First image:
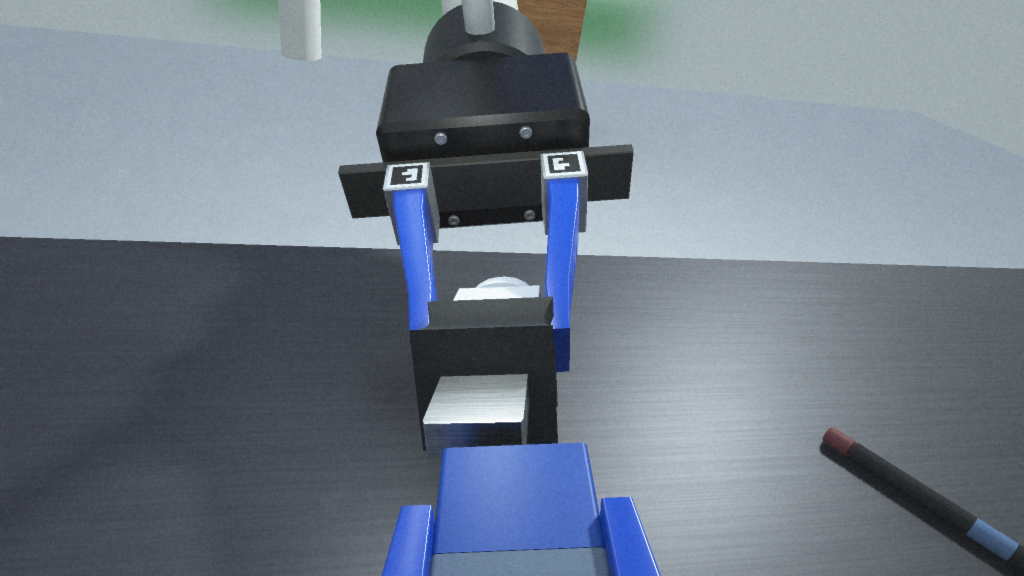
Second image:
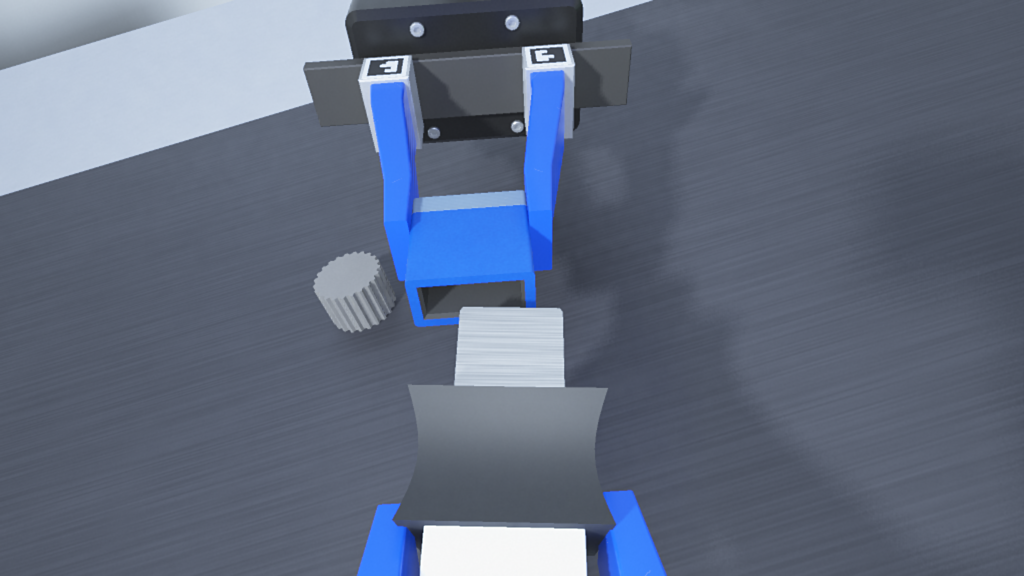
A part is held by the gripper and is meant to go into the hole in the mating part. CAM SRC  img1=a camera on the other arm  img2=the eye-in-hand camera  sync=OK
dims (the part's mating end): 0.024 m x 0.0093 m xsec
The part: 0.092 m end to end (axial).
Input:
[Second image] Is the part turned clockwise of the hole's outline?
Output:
Yes.
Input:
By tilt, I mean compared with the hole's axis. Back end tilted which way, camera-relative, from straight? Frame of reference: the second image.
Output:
Away from the camera.
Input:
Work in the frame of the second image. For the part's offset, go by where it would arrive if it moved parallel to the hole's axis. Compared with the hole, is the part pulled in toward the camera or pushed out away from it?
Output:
Pulled in
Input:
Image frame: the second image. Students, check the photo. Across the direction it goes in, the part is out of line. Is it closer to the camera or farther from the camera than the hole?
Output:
Closer
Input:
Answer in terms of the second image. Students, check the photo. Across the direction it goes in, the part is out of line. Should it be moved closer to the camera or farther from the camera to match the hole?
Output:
Farther
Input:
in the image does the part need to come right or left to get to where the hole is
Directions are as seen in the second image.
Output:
left
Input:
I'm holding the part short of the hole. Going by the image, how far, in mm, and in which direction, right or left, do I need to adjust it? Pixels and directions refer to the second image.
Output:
9.5 mm, left
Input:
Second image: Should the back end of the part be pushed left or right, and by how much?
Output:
Right, 4°
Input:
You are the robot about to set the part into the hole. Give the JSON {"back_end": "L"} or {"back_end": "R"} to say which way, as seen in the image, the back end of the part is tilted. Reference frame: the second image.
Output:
{"back_end": "L"}
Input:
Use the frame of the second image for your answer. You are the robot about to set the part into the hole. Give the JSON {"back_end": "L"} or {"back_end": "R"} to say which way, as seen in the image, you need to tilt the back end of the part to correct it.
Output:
{"back_end": "R"}
